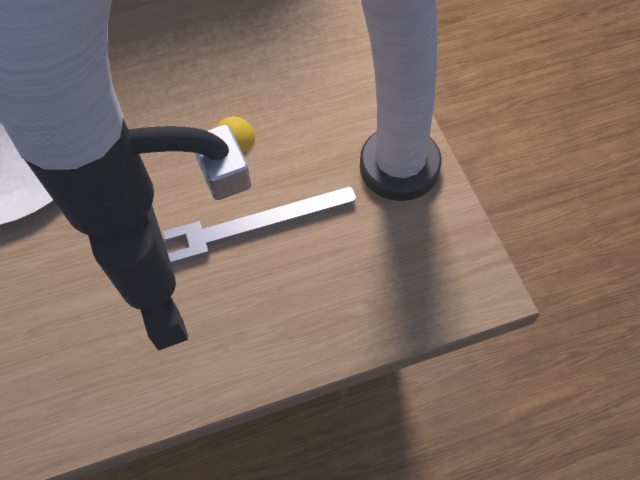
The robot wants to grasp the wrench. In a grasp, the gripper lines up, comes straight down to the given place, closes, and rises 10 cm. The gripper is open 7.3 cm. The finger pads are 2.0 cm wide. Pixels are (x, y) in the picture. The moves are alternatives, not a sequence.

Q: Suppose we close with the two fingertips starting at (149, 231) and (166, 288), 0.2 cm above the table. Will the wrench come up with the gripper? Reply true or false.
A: false

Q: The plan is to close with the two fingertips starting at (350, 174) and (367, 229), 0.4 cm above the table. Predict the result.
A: It swings in the fingers, since they grip too far from its center of mass.

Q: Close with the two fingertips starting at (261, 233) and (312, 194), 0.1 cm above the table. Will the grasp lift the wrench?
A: No.

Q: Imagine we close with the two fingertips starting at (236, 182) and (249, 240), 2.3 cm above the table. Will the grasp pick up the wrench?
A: No

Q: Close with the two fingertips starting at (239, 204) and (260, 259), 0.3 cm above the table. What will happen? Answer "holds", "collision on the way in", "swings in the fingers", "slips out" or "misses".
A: holds

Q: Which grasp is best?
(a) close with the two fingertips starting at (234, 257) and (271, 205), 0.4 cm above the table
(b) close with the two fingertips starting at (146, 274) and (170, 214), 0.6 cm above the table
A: (a)
